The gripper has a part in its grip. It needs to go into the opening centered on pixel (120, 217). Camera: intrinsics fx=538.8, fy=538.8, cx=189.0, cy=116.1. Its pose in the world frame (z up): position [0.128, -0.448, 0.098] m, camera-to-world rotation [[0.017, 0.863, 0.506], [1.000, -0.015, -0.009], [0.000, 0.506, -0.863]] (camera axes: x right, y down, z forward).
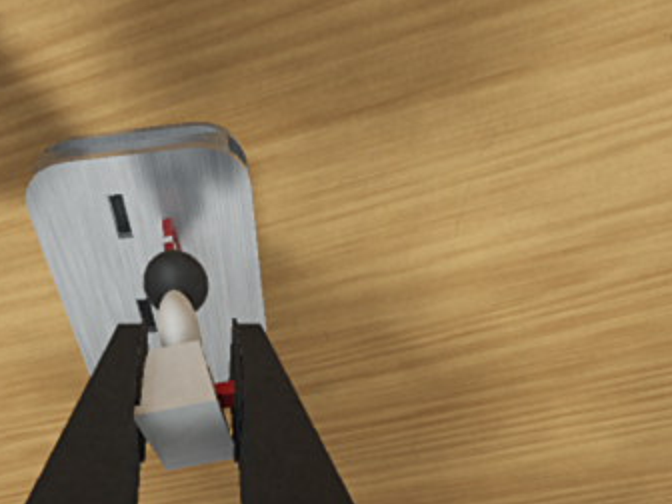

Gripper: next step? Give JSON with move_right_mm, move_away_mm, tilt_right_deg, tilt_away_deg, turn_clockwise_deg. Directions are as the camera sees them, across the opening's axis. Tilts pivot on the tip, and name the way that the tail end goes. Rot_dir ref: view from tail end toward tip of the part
{"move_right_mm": -11.3, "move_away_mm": -2.6, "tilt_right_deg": -6, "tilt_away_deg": -6, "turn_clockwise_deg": 4}
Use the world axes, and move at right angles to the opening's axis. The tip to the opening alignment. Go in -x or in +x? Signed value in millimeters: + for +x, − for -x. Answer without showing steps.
-4
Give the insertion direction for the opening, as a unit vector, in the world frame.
[0.00, 0.00, -1.00]
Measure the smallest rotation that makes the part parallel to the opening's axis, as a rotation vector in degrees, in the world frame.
[5, -7, 0]
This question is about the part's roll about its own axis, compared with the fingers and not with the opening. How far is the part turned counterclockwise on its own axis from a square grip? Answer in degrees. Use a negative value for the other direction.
12
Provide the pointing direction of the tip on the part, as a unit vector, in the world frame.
[-0.12, -0.09, -0.99]
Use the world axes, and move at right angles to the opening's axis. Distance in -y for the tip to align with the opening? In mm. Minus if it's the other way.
11
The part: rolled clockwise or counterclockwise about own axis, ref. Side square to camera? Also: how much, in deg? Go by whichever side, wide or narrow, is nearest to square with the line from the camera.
Counterclockwise, 10°
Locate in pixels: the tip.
x=171, y=233
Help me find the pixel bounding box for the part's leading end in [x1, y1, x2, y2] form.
[162, 217, 181, 249]
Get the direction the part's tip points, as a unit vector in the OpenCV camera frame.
[-0.09, -0.60, 0.79]
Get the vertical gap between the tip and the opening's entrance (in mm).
1 mm
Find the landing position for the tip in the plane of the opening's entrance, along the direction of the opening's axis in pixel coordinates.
x=171, y=231
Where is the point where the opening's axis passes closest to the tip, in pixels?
x=119, y=220
